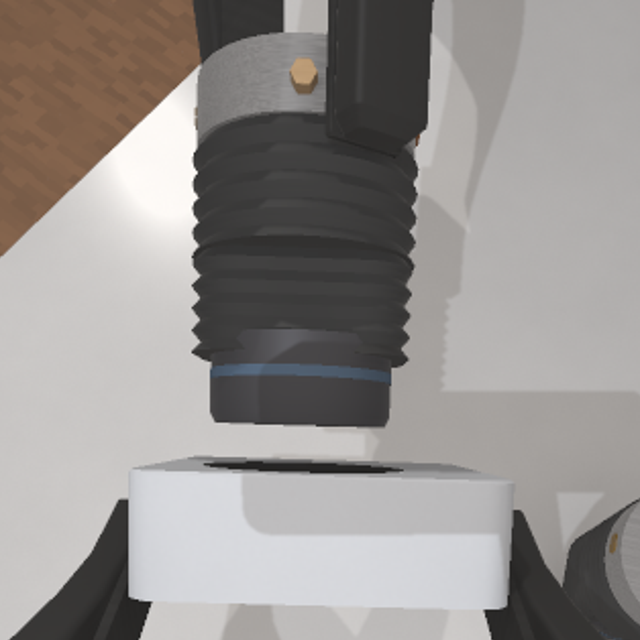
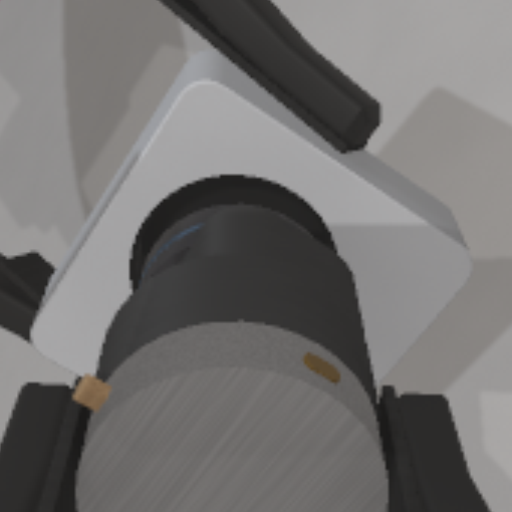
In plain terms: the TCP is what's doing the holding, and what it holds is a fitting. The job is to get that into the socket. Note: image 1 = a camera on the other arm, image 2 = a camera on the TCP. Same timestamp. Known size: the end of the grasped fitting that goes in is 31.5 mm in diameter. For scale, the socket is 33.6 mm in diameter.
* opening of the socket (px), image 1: (303,466)
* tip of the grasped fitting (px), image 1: (300,424)
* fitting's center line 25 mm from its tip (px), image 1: (303,280)
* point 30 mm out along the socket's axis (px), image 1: (308,294)
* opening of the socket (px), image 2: (234,275)
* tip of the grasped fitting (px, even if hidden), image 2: (237,291)
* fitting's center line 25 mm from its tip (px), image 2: (235,369)
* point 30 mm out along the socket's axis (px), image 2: (231,364)
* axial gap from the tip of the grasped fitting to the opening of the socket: 7.4 mm
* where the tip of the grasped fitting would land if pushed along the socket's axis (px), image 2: (237,271)
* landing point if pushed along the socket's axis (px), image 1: (299,466)
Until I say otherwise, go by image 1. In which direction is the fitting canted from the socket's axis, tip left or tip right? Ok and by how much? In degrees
0.1° right
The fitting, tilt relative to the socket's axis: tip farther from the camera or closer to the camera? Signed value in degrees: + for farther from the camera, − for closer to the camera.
-0.1
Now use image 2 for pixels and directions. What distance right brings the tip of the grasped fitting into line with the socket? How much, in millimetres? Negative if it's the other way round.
-0.5
